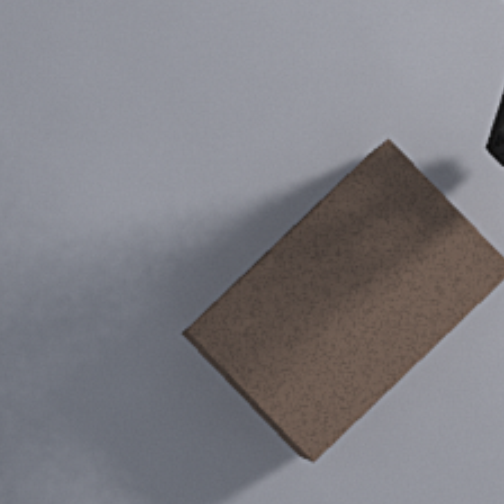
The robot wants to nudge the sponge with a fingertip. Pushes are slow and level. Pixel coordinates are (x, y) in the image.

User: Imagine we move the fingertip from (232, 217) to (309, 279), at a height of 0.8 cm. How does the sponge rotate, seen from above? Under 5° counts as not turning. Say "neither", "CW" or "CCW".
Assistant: neither
